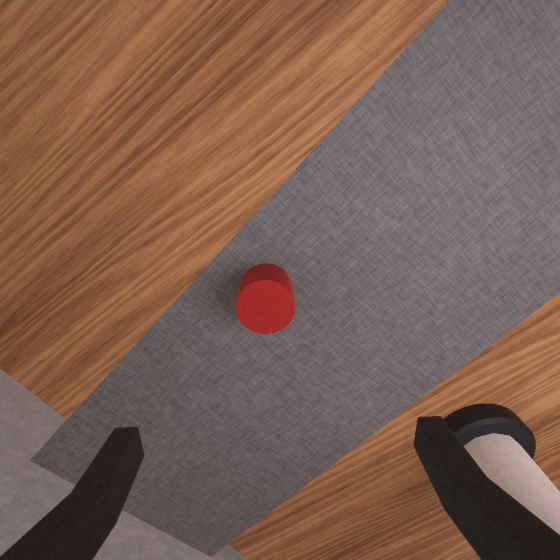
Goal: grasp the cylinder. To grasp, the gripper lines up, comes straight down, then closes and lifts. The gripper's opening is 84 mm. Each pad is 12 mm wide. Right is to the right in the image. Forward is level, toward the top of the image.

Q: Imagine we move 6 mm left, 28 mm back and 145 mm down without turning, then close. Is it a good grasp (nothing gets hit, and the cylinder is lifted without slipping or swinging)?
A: Yes

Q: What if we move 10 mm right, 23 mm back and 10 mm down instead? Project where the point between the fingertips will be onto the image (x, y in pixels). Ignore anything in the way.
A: (305, 462)

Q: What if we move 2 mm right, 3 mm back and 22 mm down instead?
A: (283, 395)

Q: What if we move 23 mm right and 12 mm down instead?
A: (346, 407)

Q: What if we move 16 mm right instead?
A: (332, 435)

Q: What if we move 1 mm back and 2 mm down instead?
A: (279, 434)

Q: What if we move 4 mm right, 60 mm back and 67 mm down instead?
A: (283, 424)

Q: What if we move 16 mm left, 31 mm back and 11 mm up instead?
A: (228, 542)

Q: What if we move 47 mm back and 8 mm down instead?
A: (278, 514)
